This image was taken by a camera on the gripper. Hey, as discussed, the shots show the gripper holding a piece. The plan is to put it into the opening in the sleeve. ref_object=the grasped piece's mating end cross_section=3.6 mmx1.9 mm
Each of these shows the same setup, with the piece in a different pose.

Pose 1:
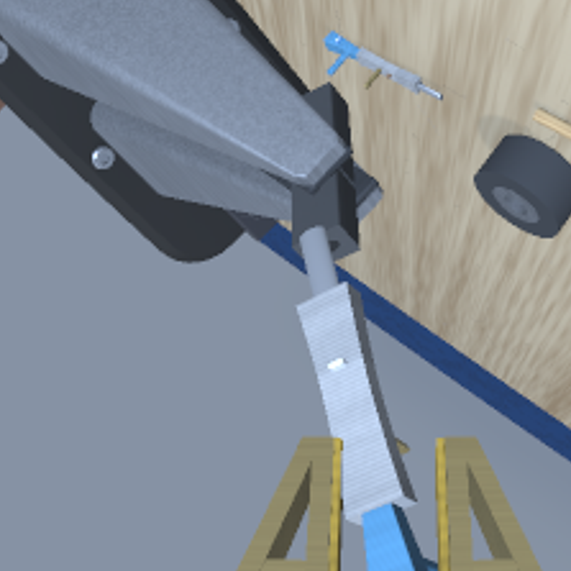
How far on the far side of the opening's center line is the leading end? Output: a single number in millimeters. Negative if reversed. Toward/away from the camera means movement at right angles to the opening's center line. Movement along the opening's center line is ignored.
-3.7
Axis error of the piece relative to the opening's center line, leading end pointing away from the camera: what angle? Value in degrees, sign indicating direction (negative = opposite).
-8
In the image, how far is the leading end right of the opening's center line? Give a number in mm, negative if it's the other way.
-1.7
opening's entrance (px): [326, 248]

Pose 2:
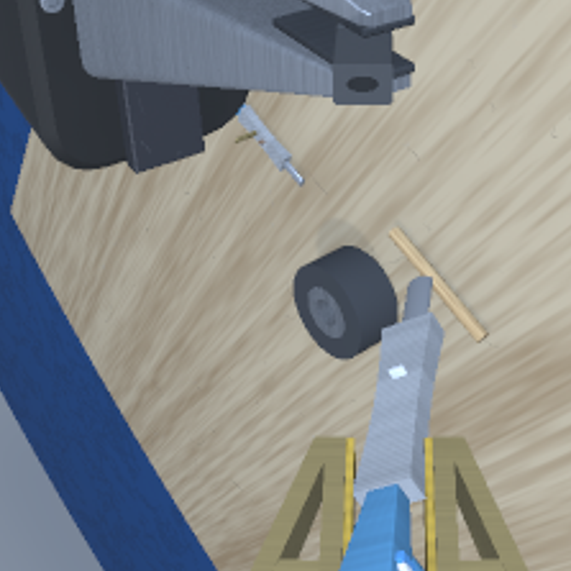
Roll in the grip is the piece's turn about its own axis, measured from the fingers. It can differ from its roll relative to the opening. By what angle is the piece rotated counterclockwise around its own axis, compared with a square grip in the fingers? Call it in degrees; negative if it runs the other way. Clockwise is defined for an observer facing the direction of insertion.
28
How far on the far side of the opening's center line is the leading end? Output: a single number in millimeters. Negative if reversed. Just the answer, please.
27.6
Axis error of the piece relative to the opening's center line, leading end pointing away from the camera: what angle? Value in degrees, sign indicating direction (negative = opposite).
1
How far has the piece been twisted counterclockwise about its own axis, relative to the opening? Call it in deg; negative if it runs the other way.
28
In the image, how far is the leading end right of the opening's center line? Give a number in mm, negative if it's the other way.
7.1
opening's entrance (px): [362, 84]

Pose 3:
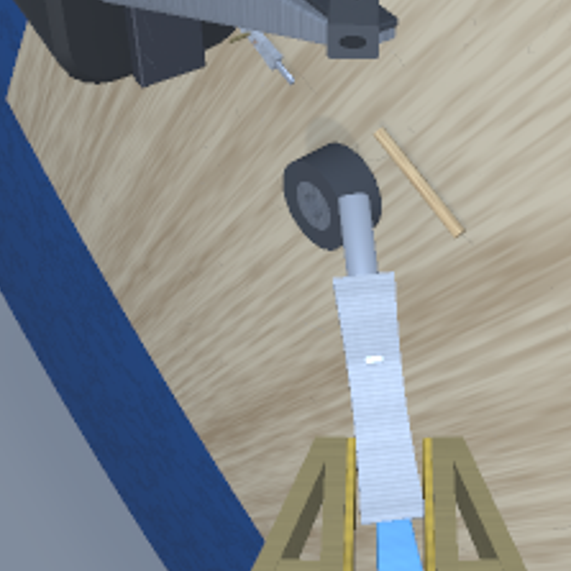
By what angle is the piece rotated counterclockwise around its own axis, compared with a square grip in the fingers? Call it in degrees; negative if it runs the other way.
-2
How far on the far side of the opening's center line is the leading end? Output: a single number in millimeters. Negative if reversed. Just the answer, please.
2.8
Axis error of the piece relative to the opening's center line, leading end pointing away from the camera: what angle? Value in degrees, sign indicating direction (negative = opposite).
-29
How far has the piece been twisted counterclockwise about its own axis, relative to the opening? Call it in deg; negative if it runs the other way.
1
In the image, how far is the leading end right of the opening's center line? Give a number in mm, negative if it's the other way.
1.0
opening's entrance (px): [352, 42]

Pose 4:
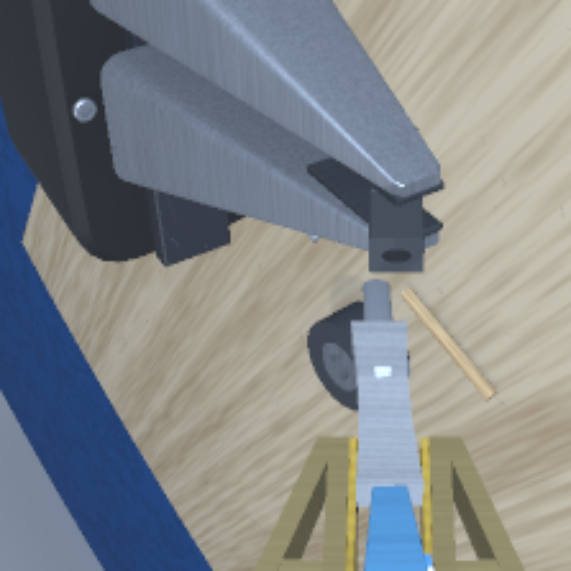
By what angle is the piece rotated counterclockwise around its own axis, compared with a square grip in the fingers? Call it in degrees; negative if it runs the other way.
-1
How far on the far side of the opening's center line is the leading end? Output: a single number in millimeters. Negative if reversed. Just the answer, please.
4.6
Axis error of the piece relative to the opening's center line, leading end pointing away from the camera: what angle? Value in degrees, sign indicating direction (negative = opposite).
2
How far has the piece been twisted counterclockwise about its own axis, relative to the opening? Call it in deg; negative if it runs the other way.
-1
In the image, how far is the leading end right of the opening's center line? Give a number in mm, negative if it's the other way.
-2.7
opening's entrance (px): [396, 256]

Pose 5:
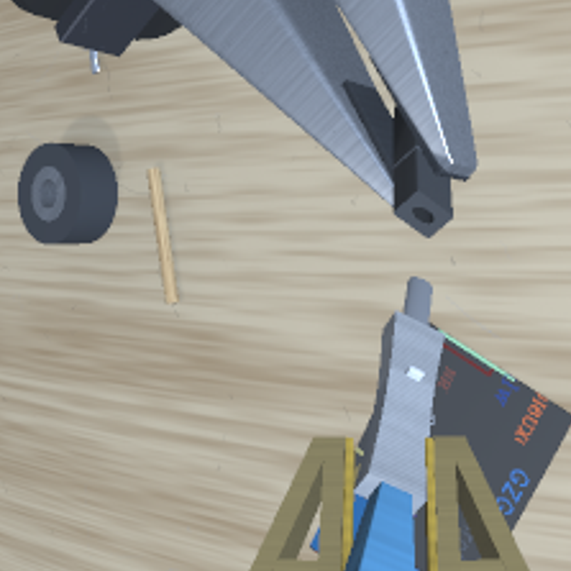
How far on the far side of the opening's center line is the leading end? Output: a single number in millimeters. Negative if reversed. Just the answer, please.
-0.7
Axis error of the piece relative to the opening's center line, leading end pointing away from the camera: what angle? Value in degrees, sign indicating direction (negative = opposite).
5
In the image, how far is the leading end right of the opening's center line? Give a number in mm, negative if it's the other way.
-0.7
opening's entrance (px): [423, 215]
